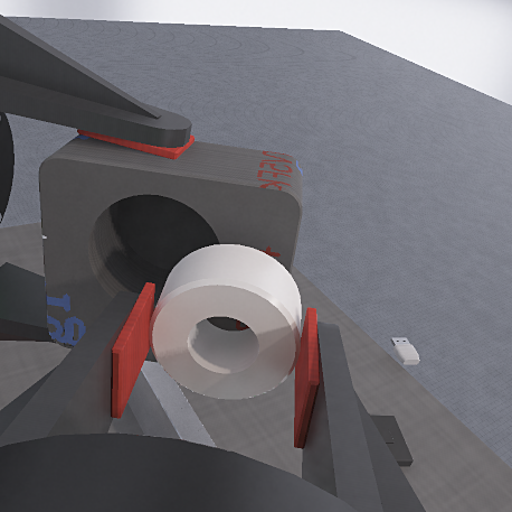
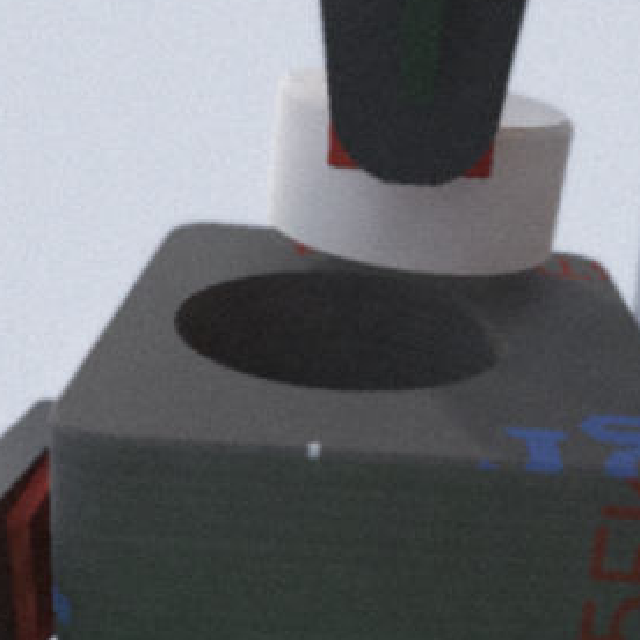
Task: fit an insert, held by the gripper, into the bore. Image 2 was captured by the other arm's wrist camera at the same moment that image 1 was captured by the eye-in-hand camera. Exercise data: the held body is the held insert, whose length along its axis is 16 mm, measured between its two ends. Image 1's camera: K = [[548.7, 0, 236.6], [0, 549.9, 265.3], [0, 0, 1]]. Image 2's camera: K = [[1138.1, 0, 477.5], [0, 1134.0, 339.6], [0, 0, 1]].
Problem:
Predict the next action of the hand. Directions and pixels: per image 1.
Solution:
Tilt the insert's rear end 2° closer to the camera, pivoting on its leading end. Move the insert 22 mm left and 2 mm closer to the camera. Then guide it straight in.
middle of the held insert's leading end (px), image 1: (231,305)
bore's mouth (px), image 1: (155,259)
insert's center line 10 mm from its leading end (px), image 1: (226,329)
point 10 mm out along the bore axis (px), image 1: (145,279)
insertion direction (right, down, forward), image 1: [0.10, -0.47, 0.88]
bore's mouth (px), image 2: (345,323)
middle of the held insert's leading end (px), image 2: (410,227)
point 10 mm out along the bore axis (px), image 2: (352,230)
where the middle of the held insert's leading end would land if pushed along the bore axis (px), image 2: (407,267)
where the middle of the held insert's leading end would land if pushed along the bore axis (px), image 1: (233,294)
